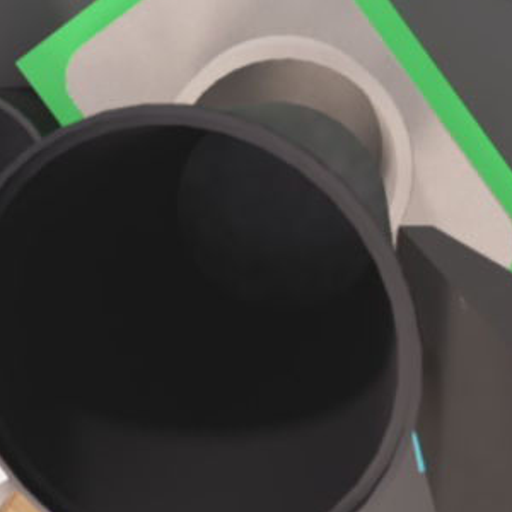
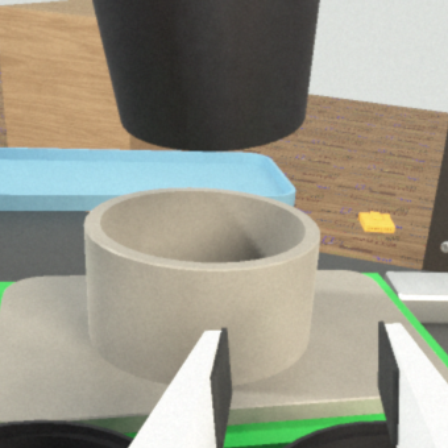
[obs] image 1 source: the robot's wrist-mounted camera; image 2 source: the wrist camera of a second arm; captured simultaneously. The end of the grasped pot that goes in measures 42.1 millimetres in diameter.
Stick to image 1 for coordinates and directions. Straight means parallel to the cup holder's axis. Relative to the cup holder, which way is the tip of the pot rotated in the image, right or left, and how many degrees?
Right, 11 degrees

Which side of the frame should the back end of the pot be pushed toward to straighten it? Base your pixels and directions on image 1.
Right

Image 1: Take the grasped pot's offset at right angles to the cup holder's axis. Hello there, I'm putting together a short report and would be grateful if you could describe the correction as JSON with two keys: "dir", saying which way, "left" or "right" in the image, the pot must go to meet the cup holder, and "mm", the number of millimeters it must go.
{"dir": "right", "mm": 1.4}

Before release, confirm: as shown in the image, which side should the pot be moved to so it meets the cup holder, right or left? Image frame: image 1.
Right

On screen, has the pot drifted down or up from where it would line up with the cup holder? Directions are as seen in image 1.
Down
